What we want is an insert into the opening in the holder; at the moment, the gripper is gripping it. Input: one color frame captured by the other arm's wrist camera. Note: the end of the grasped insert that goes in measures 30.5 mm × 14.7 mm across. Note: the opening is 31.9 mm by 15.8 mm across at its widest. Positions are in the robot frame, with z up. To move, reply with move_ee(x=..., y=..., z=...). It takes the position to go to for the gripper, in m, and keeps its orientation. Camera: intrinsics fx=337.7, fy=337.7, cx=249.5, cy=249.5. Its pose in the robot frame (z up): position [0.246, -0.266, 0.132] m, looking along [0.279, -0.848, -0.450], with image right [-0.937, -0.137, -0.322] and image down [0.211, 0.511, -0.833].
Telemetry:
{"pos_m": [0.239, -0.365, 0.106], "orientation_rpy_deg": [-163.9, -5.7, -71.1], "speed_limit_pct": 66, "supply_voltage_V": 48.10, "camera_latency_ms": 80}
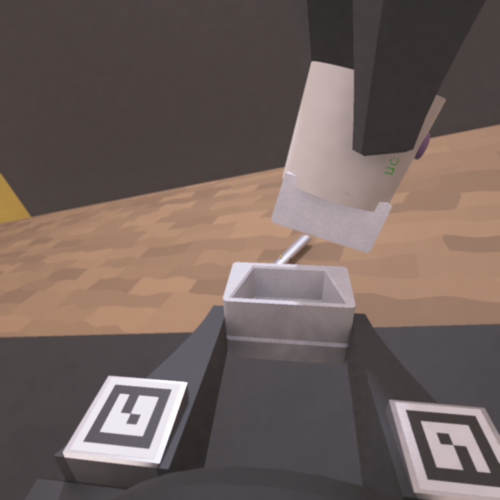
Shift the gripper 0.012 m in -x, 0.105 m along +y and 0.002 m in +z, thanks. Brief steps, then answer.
Now at [0.239, -0.365, 0.106]
Move by [-0.012, 0.105, 0.002]
x: 0.239 - 0.012 = 0.227
y: -0.365 + 0.105 = -0.260
z: 0.106 + 0.002 = 0.108
So: move_ee(x=0.227, y=-0.260, z=0.108)
